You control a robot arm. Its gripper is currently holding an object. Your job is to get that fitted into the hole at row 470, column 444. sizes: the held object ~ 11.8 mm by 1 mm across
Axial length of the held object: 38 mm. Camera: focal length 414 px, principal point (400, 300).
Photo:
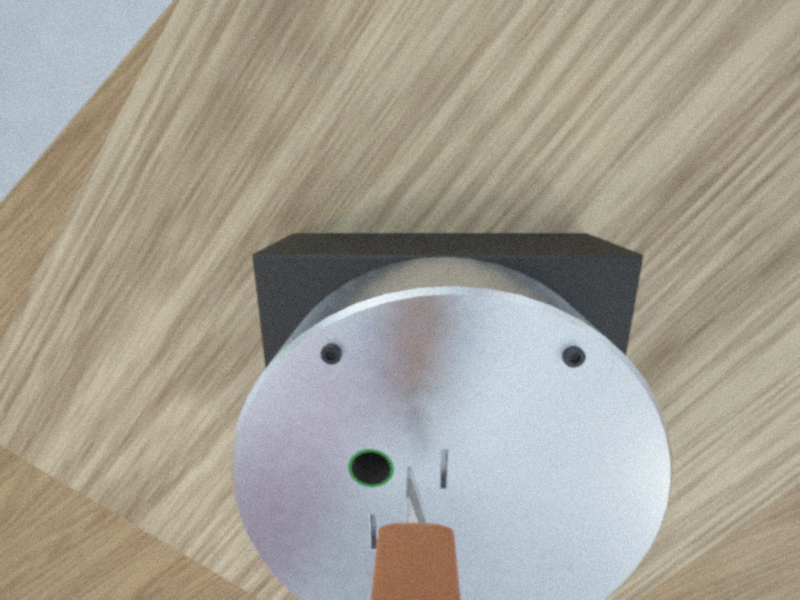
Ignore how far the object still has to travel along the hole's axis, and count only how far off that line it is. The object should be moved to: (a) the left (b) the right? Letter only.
b
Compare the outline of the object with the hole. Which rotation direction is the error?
Counterclockwise
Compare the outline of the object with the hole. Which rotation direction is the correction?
Clockwise
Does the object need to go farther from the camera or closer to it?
Farther from the camera, by 2.5 mm.
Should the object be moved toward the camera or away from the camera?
away from the camera
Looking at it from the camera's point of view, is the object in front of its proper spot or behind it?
front
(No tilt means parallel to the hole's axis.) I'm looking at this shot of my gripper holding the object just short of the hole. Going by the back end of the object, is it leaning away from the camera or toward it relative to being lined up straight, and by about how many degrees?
Toward the camera, 3°
